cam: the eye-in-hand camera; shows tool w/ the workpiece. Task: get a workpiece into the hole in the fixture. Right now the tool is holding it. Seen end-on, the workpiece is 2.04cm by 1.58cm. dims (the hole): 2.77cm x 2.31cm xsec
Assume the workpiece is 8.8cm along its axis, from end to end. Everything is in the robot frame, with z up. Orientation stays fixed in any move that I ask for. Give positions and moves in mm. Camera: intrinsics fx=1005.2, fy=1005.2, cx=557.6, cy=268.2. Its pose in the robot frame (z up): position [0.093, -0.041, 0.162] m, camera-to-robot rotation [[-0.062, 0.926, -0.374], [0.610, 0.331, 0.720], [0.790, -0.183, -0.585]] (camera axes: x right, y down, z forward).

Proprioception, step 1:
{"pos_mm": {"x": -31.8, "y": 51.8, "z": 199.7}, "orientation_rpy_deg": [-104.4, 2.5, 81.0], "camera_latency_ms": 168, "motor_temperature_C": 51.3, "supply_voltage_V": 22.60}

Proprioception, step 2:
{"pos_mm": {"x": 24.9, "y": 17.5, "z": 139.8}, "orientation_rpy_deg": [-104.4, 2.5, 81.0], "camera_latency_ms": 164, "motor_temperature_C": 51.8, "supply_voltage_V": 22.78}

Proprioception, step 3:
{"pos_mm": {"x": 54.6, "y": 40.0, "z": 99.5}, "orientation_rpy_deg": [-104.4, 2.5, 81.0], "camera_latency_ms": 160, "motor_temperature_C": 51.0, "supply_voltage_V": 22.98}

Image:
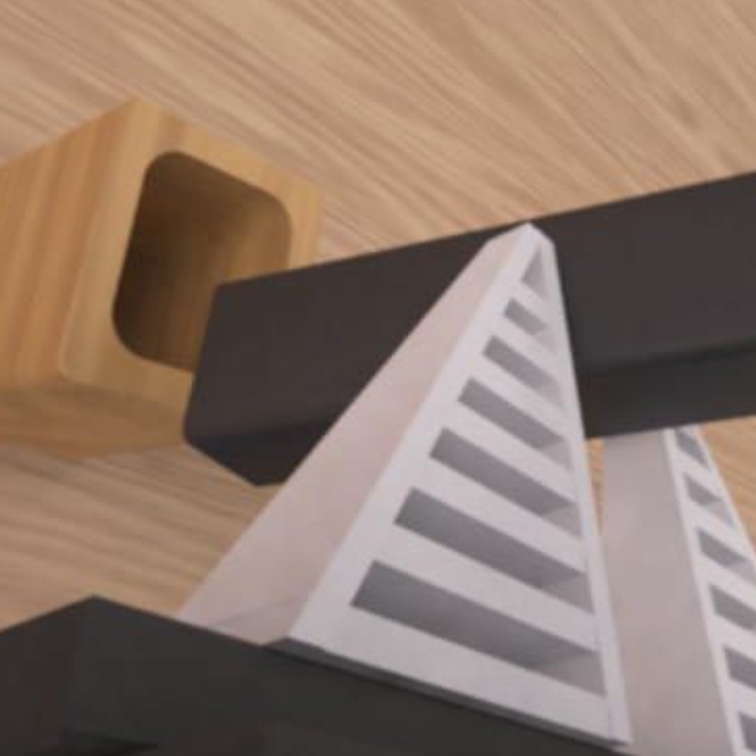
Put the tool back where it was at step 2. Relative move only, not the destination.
{"x": -29.7, "y": -22.5, "z": 40.3}
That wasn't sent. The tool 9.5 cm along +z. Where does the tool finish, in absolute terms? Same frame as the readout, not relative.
{"x": 54.6, "y": 40.0, "z": 194.5}
